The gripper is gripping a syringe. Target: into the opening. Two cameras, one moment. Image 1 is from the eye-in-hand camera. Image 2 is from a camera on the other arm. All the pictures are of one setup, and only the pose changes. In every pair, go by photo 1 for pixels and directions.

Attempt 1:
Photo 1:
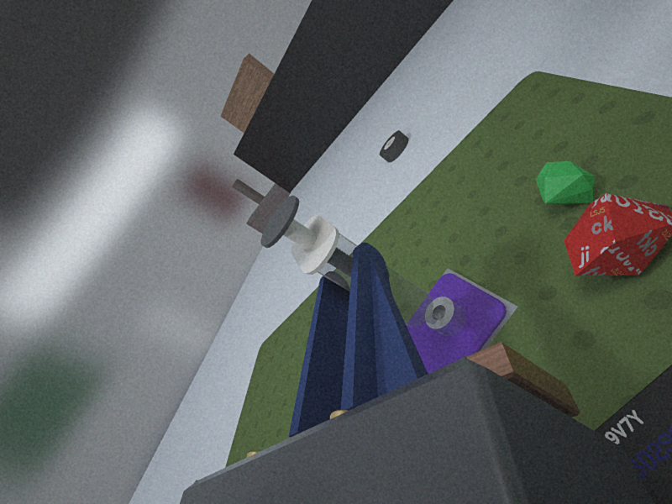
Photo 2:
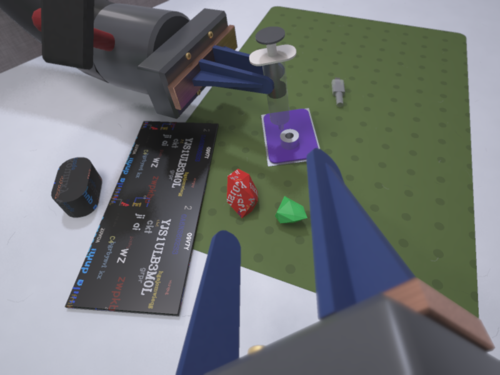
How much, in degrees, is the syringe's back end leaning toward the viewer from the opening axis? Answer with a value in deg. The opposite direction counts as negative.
2
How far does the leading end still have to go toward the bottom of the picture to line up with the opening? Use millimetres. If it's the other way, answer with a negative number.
-5
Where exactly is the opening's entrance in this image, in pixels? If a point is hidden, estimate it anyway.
(438, 312)
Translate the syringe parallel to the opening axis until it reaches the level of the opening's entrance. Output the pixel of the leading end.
(442, 325)

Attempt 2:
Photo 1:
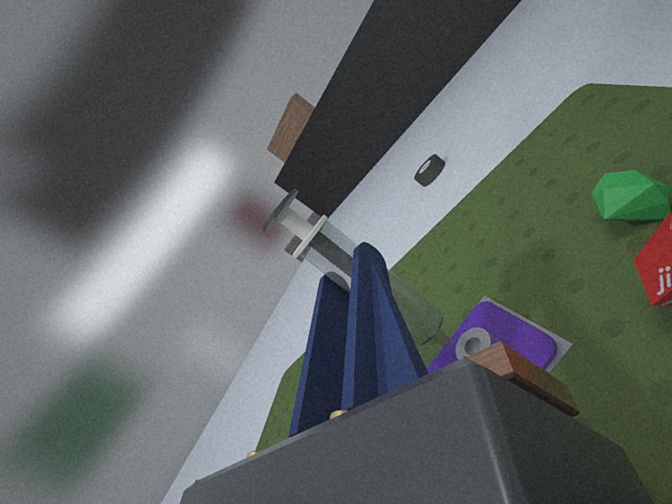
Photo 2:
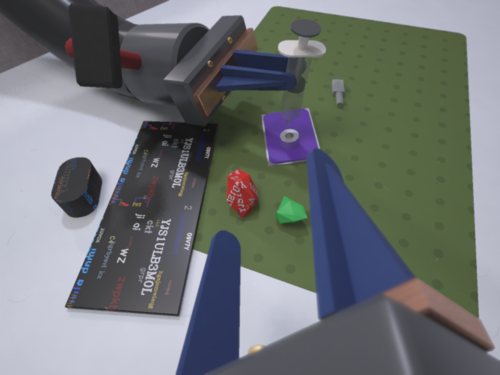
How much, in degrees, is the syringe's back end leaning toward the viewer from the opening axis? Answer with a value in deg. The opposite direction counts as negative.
-9
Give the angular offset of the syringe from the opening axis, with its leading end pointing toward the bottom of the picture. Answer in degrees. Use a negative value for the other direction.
4
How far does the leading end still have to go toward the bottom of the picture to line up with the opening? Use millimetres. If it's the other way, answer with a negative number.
-5
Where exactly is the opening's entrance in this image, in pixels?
(472, 345)
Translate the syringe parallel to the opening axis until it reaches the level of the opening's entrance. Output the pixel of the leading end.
(465, 355)

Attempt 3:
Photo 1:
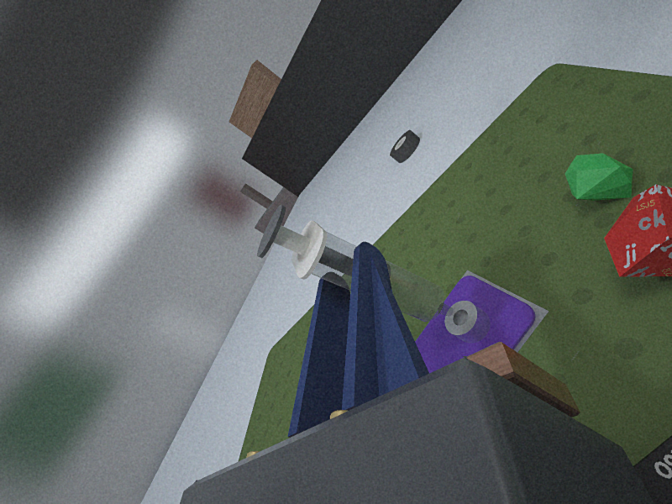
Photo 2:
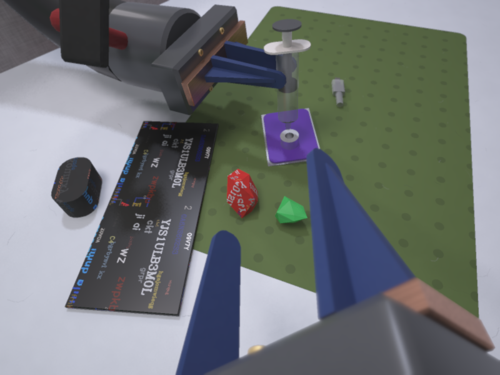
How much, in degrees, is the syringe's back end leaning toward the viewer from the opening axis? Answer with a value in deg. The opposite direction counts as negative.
-3
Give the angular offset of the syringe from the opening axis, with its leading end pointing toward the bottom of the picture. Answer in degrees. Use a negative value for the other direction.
-7
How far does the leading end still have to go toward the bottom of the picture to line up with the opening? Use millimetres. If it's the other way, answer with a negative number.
-1
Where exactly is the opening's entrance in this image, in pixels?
(460, 317)
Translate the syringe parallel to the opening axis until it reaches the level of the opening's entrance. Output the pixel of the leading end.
(460, 319)

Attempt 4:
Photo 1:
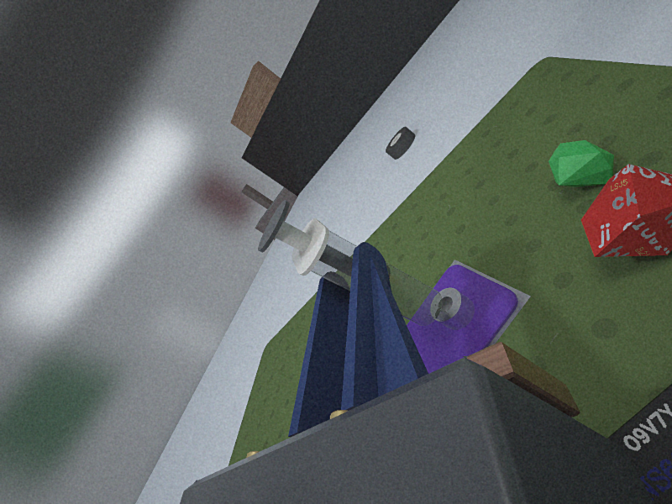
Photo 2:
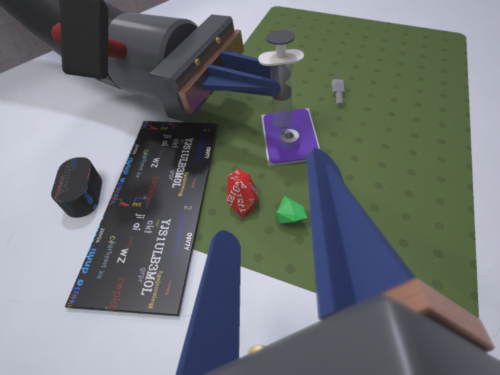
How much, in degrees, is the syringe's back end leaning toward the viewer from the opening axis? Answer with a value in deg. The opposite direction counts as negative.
-3
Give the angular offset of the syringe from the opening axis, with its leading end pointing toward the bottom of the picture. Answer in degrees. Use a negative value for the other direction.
-4
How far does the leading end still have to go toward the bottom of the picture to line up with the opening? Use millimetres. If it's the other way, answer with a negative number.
-5
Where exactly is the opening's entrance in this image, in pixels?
(445, 304)
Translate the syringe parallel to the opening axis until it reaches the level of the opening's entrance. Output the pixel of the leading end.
(446, 317)
